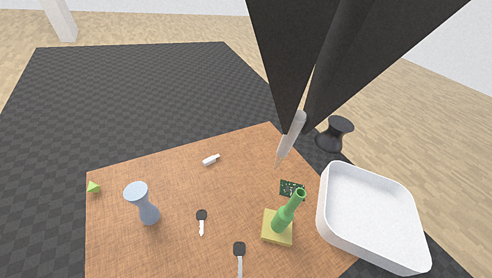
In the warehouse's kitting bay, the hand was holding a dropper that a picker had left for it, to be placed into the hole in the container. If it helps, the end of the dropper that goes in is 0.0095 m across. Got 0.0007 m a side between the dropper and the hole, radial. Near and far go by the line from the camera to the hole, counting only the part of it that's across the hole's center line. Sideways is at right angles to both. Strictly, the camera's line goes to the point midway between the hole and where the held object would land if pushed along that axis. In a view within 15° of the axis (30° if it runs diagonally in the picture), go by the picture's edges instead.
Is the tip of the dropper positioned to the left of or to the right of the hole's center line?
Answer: Left

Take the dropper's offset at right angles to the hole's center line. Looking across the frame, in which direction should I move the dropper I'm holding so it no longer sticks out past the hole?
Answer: To the right.

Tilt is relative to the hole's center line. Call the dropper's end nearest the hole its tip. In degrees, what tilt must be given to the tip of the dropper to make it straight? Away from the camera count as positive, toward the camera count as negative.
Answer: -19°

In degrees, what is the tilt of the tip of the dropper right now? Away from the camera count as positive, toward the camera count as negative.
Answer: +19°
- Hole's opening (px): (300, 192)
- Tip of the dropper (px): (274, 169)
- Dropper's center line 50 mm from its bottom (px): (281, 154)
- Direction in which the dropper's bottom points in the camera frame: [0.00, 0.45, 0.89]
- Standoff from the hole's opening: 20.3 mm
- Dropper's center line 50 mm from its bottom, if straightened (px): (285, 141)
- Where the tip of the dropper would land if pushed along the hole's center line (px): (270, 178)
